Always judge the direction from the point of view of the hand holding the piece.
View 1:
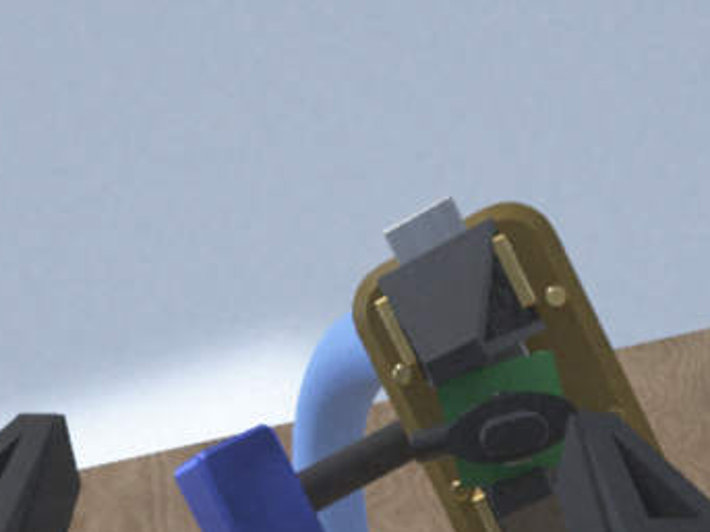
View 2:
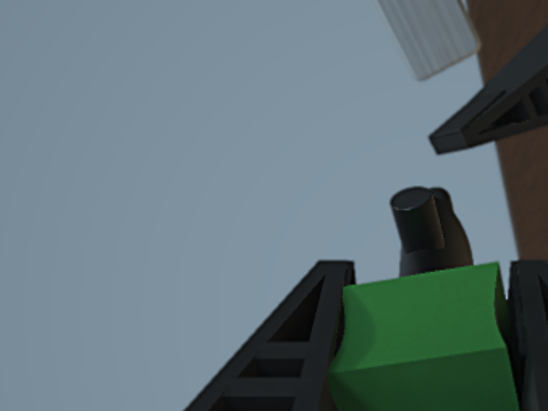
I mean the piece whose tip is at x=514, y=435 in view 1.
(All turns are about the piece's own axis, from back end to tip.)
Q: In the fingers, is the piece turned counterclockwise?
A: Yes
